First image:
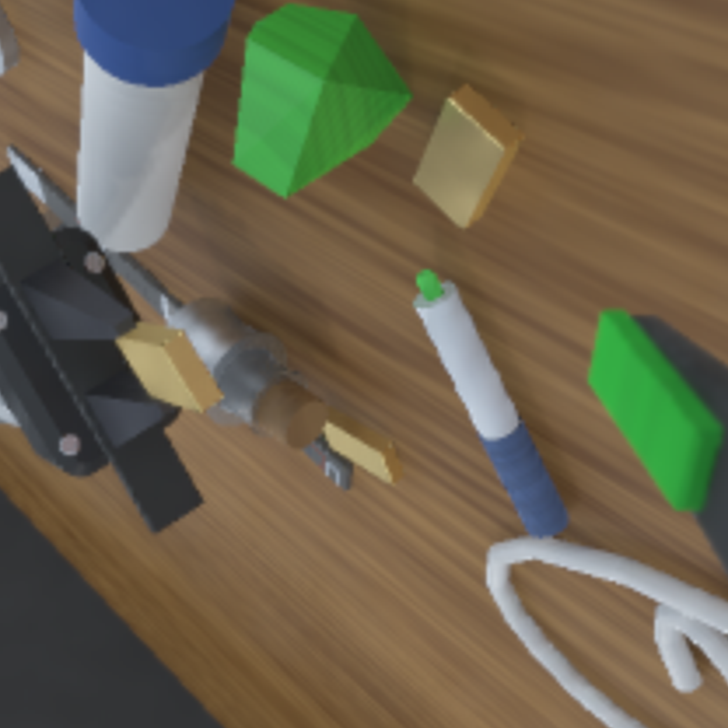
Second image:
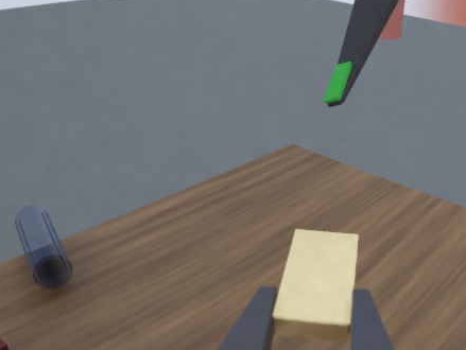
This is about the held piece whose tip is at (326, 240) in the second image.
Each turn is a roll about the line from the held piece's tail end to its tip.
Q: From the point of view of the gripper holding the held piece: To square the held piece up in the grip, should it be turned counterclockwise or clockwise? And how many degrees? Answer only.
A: 3.2 degrees counterclockwise
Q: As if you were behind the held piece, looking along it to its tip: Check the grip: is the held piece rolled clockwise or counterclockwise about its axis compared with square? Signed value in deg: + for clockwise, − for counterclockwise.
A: 3.2
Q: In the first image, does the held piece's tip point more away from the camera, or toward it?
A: toward
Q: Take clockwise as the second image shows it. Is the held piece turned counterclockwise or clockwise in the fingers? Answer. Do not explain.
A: clockwise
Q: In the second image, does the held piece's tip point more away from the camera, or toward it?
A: away
